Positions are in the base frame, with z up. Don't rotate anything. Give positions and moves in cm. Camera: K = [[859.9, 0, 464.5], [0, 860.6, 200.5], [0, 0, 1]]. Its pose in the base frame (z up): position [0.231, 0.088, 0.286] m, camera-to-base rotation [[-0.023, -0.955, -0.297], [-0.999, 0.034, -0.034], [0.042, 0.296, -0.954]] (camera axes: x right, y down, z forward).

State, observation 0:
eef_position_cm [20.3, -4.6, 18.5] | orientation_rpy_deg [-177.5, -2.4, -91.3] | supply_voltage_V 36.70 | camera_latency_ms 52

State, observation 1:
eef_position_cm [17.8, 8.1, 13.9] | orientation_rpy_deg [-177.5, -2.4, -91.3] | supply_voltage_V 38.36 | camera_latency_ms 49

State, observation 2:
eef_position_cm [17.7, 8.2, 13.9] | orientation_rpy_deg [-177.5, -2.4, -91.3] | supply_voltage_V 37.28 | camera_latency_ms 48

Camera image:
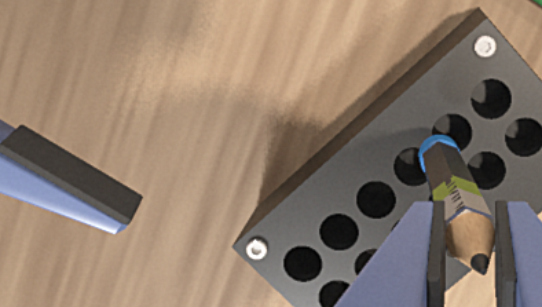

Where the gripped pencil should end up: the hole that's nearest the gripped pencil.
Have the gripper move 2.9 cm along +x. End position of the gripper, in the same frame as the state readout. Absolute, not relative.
[20.6, 8.2, 13.9]
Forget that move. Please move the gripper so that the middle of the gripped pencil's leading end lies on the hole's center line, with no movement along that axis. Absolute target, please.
[17.9, 7.8, 13.9]
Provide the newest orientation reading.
[-177.5, -2.4, -91.3]
